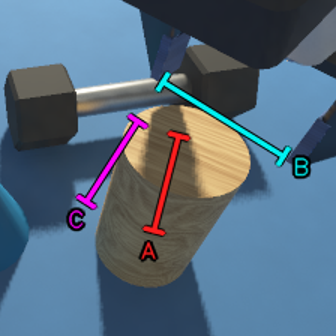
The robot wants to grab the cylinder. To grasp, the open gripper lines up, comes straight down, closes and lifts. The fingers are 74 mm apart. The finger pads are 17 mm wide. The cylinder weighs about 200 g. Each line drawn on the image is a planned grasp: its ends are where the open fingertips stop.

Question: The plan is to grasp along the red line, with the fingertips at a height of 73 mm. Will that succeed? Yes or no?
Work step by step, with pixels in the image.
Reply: Open fingertips: (154, 230) and (178, 135)
Way in: clear.
The fingers overlap it by 30 mm from their tips.
Width at the pads: 63 mm
Once gripped, the pads press on it head-on.
Weight: about 200 g
Center of mass: (159, 202), 2 mm horizontally from the middle of where it's gripped
The pads can hold that.
Answer: Yes
